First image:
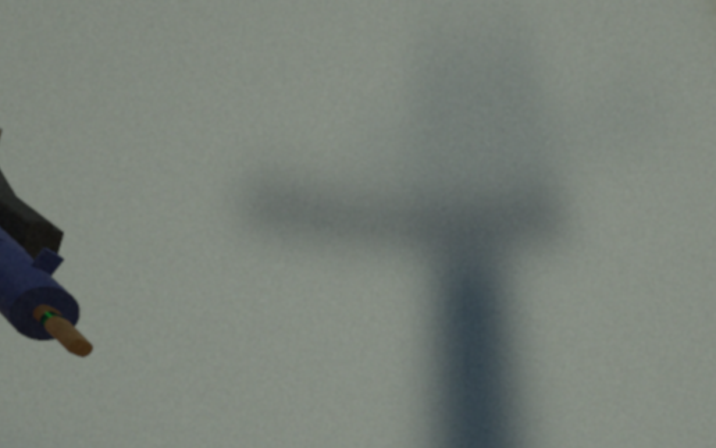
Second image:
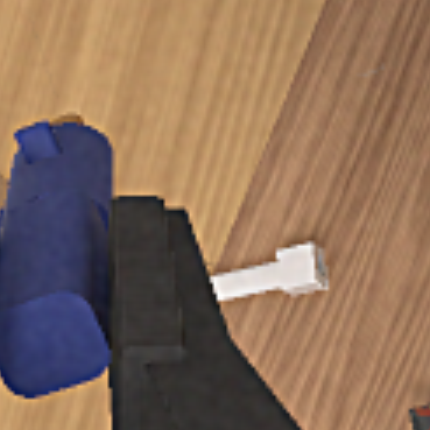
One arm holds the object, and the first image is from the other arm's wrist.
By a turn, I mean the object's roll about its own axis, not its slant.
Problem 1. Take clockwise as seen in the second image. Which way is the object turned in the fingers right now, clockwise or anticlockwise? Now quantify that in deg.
anticlockwise, 22°
